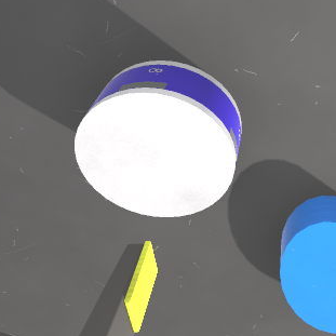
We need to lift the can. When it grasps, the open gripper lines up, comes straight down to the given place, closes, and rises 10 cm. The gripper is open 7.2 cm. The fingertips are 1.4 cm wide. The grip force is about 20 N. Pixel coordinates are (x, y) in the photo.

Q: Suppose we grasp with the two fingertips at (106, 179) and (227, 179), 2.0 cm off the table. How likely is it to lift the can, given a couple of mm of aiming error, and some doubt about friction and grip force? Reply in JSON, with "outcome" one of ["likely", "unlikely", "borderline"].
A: {"outcome": "unlikely"}
